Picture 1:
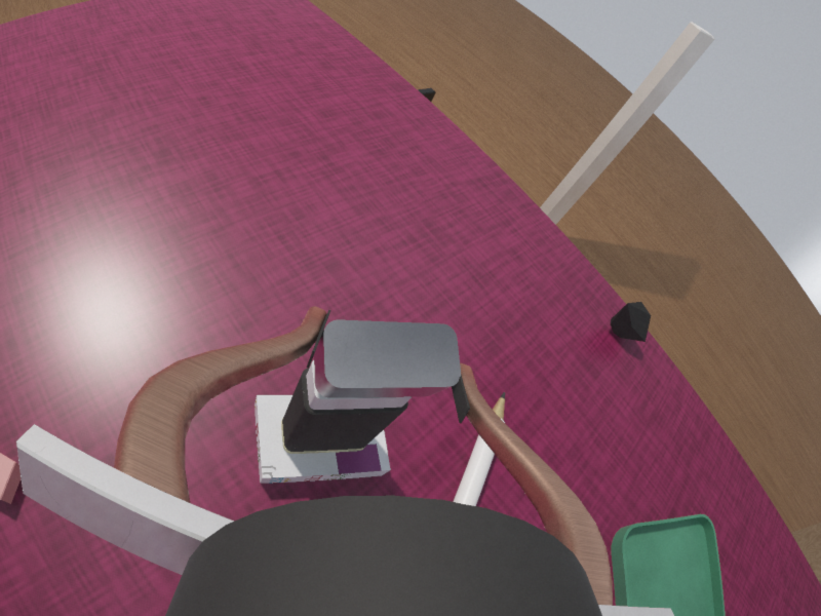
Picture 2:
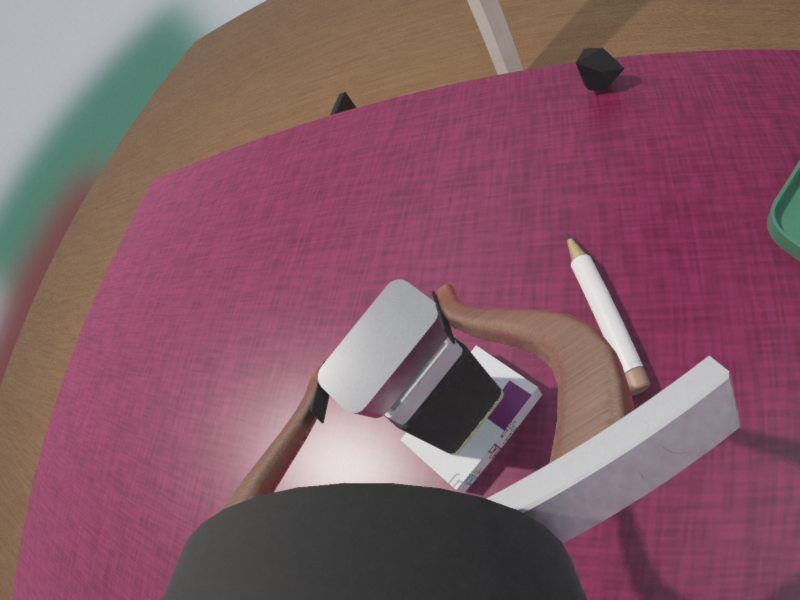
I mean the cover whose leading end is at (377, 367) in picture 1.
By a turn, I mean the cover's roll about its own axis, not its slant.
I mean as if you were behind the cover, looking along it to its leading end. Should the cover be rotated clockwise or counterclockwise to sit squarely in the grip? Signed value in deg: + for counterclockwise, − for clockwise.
-21

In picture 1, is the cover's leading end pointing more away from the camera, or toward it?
away
